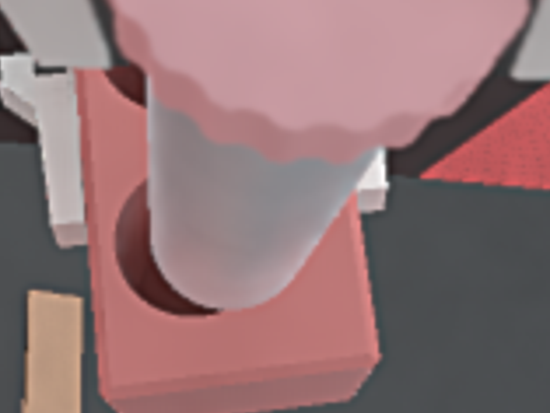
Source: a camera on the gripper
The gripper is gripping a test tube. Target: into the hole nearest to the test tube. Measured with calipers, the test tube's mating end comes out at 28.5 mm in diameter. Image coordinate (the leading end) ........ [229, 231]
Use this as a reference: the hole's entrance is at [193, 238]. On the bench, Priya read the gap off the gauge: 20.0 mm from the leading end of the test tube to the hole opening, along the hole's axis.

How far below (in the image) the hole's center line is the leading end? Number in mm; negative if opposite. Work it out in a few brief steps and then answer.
Leading end at [229, 231], hole at [193, 238]
Gap along the axis ≈ 20.0 mm
Pushed straight in, it lands at [230, 255]
Its miss has a component of 15.8 px toward the bottom of the picture
Scale that way ≈ 5.01 px/mm
Offset = 15.8 / 5.01 = 3.2 mm
Answer: 3.2
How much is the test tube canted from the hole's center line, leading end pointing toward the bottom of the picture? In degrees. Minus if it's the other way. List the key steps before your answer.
Leading end at [229, 231]
50 mm back along its center line: [247, 170]
If it were straight, that would be at [227, 153]
The difference has a component of 16.1 px toward the bottom of the picture
At about 6.63 px/mm, that's 16.1 / 6.63 = 2.4 mm
Its rear end leans asin(2.4 / 50) = 3° that way, so its leading end points toward the top of the picture
Answer: -3
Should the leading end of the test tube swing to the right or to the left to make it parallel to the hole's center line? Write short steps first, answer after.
Leading end at [229, 231]
50 mm back along its center line: [247, 170]
If it were straight, that would be at [227, 153]
The difference has a component of 21.0 px to the right
At about 6.92 px/mm, that's 21.0 / 6.92 = 3.0 mm
Its rear end leans asin(3.0 / 50) = 3° that way, so its leading end points to the left
Answer: Right
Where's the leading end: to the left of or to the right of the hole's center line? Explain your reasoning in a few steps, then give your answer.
Leading end at [229, 231], hole at [193, 238]
Gap along the axis ≈ 20.0 mm
Pushed straight in, it lands at [230, 255]
Its miss has a component of 37.1 px to the right
Scale that way ≈ 5.13 px/mm
Offset = 37.1 / 5.13 = 7.2 mm
Answer: Right
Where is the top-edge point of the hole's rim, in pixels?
[196, 163]
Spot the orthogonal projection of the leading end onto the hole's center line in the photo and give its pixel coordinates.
[190, 214]
